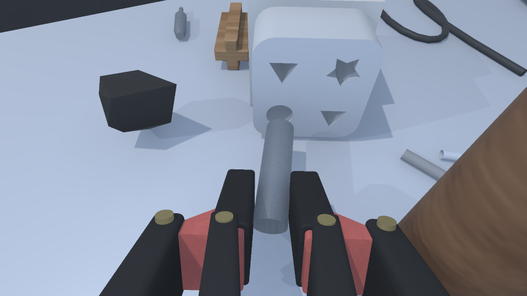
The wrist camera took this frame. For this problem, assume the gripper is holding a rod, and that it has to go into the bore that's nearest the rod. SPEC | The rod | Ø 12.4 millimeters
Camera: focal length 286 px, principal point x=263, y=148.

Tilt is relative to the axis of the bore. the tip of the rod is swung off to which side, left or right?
right

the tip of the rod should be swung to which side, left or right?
left

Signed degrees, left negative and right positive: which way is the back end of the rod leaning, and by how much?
-5°
